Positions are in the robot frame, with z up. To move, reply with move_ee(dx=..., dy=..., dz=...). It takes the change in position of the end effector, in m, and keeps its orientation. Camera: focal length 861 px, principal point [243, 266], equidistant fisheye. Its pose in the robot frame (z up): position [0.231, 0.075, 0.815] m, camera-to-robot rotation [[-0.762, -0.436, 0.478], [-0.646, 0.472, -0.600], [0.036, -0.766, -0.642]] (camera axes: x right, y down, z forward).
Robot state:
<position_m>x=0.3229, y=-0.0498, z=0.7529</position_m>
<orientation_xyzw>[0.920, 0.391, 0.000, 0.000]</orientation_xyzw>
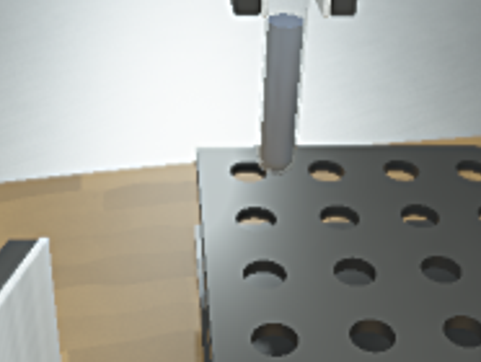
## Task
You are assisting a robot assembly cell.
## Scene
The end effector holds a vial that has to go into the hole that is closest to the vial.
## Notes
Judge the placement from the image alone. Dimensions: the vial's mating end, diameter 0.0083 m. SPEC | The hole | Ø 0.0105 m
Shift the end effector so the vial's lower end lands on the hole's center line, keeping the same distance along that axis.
move_ee(dx=0.0003, dy=0.0010, dz=0.0000)
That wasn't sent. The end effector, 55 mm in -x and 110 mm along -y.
move_ee(dx=-0.0550, dy=-0.1100, dz=0.0000)
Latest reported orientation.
[0.920, 0.391, 0.000, 0.000]
